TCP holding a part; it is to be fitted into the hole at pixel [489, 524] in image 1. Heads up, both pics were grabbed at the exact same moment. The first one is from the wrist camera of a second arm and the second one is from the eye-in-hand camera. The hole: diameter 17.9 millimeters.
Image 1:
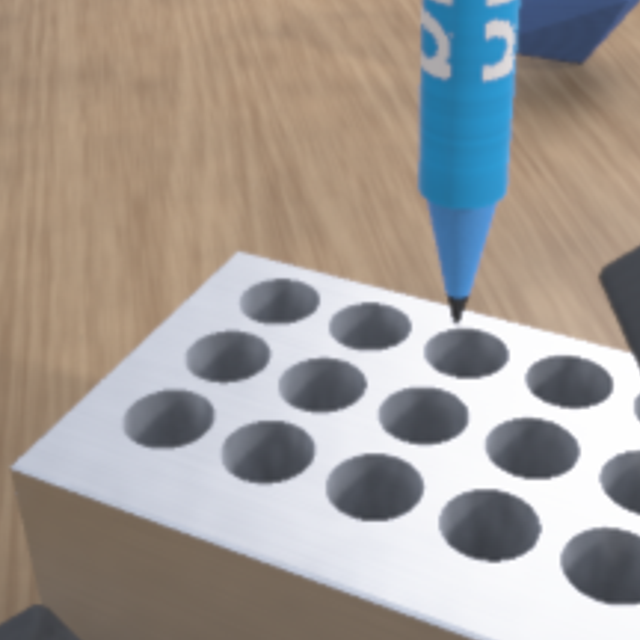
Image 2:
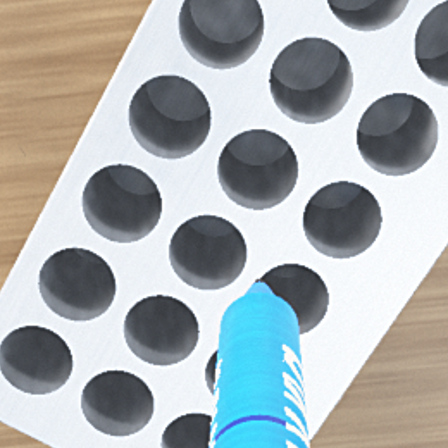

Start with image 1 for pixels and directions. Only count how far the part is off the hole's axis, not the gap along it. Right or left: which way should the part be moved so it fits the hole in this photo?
right
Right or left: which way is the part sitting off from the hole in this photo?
left
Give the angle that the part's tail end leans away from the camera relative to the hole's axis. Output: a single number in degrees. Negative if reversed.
0
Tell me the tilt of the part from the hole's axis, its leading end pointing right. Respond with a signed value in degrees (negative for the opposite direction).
0
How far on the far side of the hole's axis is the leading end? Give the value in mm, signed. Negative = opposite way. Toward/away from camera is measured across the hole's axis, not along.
17.5
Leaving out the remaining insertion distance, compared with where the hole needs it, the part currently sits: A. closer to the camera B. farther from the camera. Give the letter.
B
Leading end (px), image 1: (456, 322)
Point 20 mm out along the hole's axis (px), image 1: (495, 436)
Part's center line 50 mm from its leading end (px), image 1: (468, 49)
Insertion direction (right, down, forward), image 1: [0.01, 0.82, 0.57]
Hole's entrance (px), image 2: (342, 220)
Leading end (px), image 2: (259, 281)
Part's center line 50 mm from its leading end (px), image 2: (259, 383)
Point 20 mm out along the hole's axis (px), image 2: (348, 247)
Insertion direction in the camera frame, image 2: [0.00, -0.44, 0.90]
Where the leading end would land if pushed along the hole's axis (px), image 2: (259, 238)
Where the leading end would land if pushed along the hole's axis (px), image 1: (451, 453)
